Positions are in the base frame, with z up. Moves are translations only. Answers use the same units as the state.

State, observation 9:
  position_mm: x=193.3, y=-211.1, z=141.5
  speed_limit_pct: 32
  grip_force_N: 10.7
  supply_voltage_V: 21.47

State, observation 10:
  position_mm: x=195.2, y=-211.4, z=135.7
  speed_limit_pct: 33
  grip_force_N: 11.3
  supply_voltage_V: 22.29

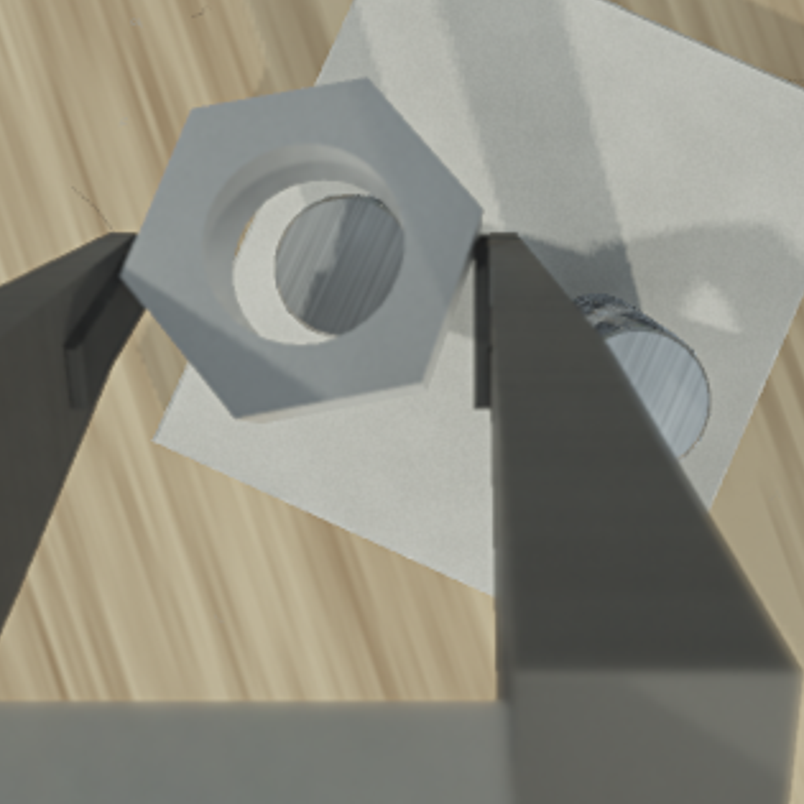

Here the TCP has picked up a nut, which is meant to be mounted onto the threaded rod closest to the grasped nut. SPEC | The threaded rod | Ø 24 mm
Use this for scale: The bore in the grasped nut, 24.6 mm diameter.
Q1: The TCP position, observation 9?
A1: x=193.3, y=-211.1, z=141.5
